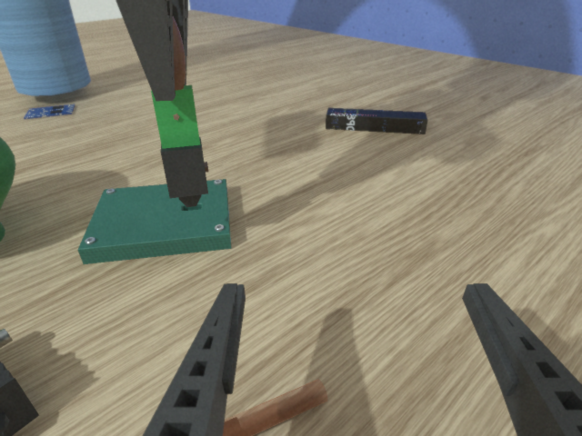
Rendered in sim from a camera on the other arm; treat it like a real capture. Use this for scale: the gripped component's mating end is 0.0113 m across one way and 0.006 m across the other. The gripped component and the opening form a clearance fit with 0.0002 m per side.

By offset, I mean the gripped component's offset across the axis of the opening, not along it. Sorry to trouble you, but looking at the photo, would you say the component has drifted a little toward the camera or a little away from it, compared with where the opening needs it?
toward

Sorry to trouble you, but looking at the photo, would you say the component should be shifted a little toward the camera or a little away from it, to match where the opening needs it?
away

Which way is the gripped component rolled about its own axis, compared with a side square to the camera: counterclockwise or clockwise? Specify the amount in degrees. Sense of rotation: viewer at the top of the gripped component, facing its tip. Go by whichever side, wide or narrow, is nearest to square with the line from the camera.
clockwise, 3°

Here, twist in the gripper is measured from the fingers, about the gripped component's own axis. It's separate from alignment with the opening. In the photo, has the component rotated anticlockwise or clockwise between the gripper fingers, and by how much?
It has rotated 14° anticlockwise between the fingers.

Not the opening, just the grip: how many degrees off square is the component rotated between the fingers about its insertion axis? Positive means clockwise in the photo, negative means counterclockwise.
-14°

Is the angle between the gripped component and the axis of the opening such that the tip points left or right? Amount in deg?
0°
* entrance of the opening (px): [191, 206]
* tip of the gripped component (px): [191, 205]
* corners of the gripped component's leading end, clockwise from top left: [186, 204], [196, 203], [196, 206], [186, 207]
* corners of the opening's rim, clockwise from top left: [182, 204], [201, 203], [201, 208], [181, 210]
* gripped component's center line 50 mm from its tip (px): [175, 110]
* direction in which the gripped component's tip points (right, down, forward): [0.01, 0.84, 0.54]
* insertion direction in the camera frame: [0.01, 0.82, 0.57]
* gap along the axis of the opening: 20 mm
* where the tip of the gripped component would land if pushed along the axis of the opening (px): [197, 236]
